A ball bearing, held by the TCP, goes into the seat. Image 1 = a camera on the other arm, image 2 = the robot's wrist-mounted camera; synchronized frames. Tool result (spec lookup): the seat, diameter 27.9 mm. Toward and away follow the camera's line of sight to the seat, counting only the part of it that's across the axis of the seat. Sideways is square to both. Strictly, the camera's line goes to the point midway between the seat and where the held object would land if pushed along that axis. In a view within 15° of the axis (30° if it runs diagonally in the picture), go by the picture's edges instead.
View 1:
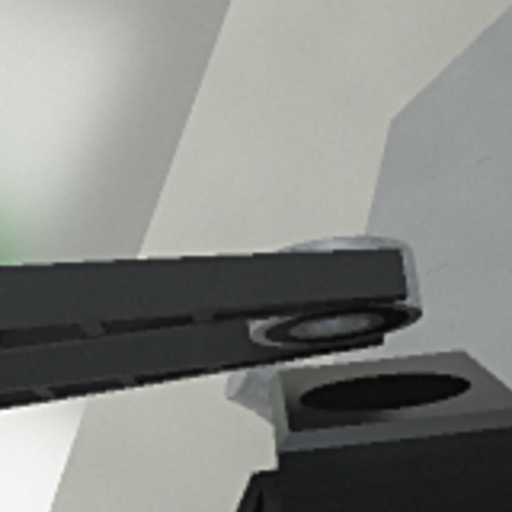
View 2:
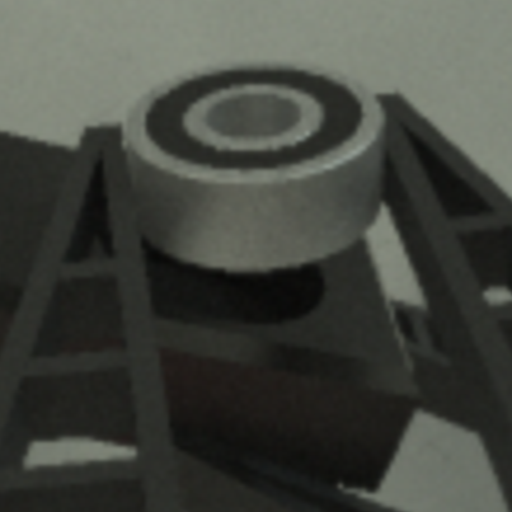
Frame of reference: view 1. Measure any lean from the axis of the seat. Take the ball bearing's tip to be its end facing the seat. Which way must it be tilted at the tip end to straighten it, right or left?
left

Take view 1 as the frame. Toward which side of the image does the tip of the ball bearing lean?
Right

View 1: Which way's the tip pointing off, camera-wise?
Toward the camera.

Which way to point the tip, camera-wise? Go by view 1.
Away from the camera.

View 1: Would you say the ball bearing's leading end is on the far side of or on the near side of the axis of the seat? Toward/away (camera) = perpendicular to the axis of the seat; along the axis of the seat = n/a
near side
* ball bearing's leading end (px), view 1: [336, 326]
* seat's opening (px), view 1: [384, 390]
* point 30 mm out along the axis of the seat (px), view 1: [366, 203]
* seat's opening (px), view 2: [211, 253]
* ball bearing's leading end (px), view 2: [256, 200]
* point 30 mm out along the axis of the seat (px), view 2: [295, 21]
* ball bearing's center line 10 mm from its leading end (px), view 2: [253, 119]
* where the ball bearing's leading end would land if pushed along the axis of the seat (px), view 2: [224, 286]
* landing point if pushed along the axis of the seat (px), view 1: [343, 396]

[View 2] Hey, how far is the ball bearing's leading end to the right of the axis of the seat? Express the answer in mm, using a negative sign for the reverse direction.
2.7

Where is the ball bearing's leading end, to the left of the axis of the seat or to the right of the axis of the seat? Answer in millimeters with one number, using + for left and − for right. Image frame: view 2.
-2.7
